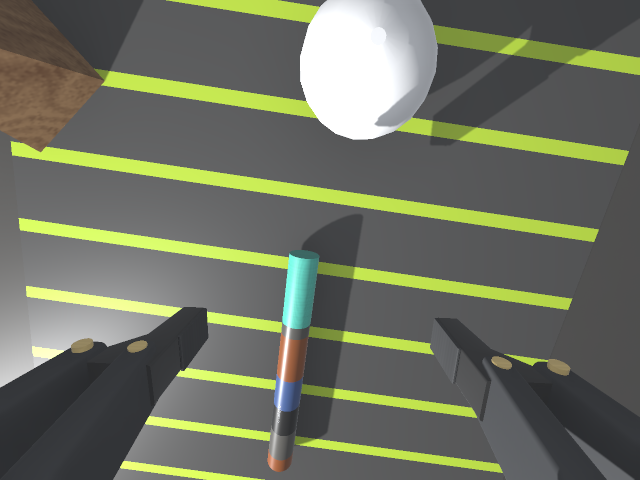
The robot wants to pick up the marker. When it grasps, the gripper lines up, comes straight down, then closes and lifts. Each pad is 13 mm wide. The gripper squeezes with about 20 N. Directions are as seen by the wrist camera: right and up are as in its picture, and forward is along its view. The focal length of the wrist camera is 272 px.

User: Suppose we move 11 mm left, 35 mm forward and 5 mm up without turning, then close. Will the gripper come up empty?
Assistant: Yes.
